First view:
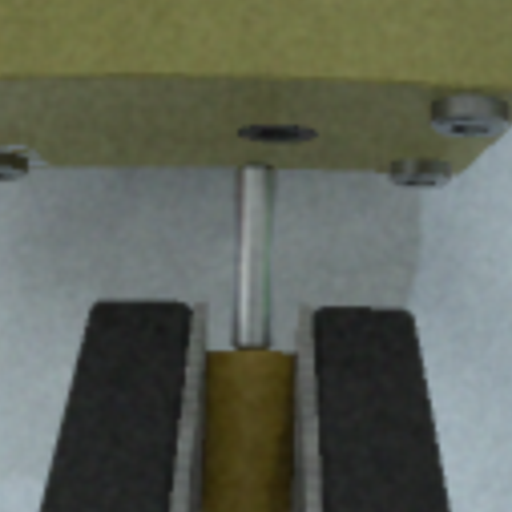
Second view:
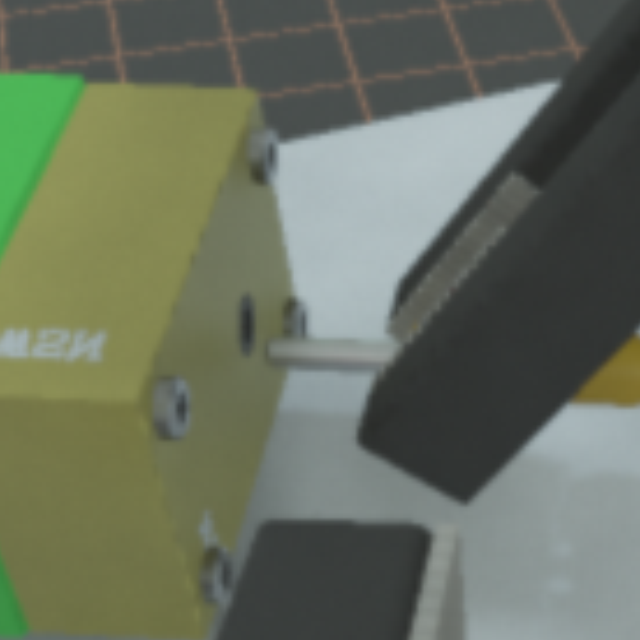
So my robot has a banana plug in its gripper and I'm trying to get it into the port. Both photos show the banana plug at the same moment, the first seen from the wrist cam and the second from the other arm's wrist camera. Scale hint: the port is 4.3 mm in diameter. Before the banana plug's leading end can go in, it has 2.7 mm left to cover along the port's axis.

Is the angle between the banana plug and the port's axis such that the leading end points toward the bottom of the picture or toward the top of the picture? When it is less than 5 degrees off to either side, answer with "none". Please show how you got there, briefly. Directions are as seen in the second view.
Leading end at (268, 351)
30 mm back along its center line: (513, 364)
If it were straight, that would be at (514, 363)
The difference has a component of 0.9 px toward the bottom of the picture
At about 8.43 px/mm, that's 0.9 / 8.43 = 0.1 mm
Its back end leans asin(0.1 / 30) = 0° that way
Answer: none

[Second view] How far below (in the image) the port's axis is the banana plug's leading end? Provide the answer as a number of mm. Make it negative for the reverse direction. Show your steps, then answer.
Leading end at (268, 351), port at (246, 325)
Gap along the axis ≈ 2.7 mm
Pushed straight in, it lands at (246, 350)
Its miss has a component of 25.3 px toward the bottom of the picture
Scale that way ≈ 8.4 px/mm
Offset = 25.3 / 8.4 = 3.0 mm
Answer: 3.0
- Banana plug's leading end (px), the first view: (256, 165)
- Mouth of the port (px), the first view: (277, 133)
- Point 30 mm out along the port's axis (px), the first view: (270, 451)
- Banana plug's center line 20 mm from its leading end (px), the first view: (250, 372)
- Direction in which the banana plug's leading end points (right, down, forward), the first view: [0.03, -1.00, -0.03]
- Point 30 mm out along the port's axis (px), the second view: (492, 337)
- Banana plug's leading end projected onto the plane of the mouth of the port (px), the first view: (257, 138)

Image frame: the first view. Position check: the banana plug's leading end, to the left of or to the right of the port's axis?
Left

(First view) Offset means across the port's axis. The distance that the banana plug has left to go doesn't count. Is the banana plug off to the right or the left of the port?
It's off to the left.
